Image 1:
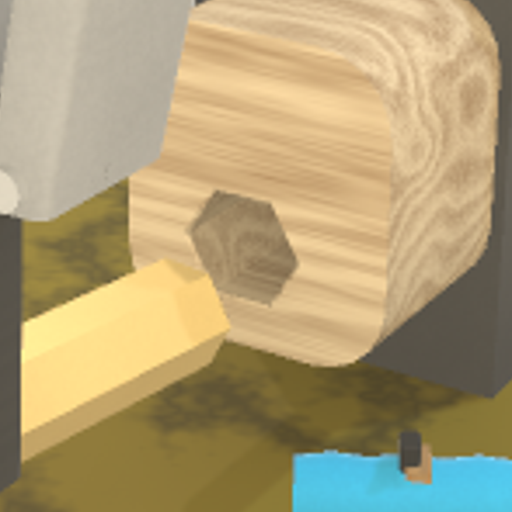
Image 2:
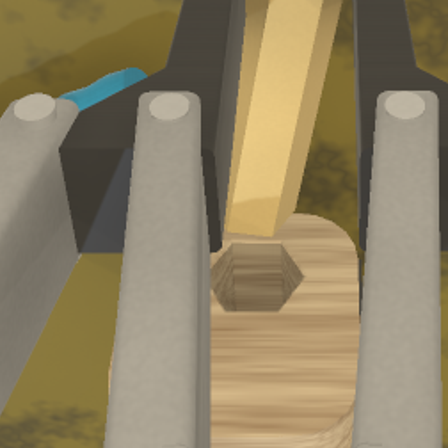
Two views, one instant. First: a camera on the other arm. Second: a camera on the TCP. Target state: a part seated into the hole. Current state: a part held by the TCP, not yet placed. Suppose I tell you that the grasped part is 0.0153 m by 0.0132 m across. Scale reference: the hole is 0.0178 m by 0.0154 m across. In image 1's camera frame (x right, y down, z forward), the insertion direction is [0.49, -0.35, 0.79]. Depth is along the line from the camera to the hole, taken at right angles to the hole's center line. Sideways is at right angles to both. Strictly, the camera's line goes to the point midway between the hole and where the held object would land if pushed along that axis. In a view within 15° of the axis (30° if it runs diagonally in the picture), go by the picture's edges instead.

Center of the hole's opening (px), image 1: (240, 249)
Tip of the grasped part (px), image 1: (193, 308)
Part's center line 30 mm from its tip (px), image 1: (25, 390)
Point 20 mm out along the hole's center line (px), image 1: (158, 304)
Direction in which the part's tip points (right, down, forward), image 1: [0.63, -0.31, 0.71]
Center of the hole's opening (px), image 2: (254, 274)
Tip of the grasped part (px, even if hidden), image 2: (250, 209)
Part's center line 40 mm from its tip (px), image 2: (285, 29)
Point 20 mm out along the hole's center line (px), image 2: (250, 193)
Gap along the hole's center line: 12.6 mm
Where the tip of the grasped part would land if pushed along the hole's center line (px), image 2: (252, 259)
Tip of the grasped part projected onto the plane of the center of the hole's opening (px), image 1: (243, 273)

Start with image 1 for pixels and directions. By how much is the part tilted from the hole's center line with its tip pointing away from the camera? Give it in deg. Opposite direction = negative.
-7

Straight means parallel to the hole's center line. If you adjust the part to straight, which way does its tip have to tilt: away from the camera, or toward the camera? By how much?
Away from the camera, 7 degrees

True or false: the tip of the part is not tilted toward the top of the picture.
True

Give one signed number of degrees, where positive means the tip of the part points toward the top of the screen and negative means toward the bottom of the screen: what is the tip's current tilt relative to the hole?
-7

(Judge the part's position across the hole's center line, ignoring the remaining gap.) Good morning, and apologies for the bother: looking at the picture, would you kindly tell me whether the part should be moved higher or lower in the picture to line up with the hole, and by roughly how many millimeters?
Higher, by 2.9 mm

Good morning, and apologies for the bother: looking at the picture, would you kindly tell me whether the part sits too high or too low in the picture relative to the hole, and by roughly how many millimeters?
Too low, by 2.9 mm

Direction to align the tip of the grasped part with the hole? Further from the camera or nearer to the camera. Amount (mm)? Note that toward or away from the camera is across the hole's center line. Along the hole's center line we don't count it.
Nearer, 2.0 mm

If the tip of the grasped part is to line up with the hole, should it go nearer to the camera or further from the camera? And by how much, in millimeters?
Nearer, 2.0 mm

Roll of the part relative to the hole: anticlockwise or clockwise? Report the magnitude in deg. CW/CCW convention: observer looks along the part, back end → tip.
Anticlockwise, 1°
